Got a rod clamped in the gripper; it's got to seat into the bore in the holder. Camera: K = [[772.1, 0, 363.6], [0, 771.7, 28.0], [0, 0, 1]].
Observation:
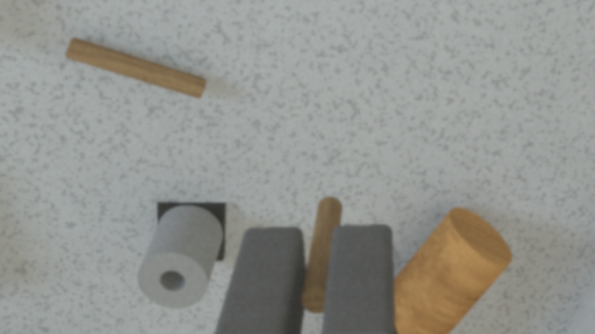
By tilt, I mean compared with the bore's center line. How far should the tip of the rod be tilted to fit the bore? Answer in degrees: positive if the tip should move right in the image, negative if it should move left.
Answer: -2°
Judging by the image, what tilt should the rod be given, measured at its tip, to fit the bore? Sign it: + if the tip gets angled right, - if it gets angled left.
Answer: -2°
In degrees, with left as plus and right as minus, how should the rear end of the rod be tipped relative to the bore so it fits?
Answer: -2°
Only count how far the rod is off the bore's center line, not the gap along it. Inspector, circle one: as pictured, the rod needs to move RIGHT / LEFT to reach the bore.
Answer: Left
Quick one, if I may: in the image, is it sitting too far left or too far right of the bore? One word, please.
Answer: right
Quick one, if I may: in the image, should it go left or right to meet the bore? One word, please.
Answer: left
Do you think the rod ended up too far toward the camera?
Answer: Yes
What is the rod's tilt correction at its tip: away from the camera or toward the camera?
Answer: The tip needs 6° toward the camera.
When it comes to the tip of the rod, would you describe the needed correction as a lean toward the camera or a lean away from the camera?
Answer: Toward
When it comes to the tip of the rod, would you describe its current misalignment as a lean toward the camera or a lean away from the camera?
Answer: Away
